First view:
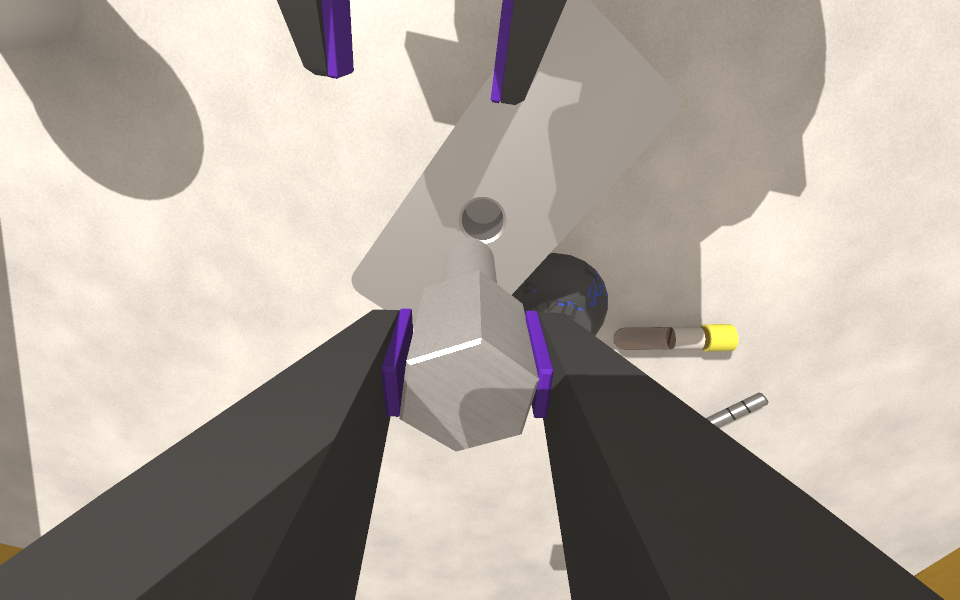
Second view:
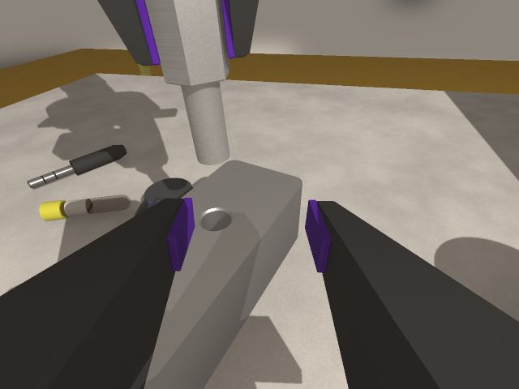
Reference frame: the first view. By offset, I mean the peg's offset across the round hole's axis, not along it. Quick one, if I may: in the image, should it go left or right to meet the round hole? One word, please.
right

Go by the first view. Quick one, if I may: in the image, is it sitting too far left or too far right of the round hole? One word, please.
left

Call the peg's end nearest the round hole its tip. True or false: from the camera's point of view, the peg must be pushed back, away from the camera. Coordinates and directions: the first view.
False

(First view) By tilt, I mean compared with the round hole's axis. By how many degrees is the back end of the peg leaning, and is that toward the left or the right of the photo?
2°, toward the right.

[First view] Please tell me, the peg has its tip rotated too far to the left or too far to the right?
Too far to the left.
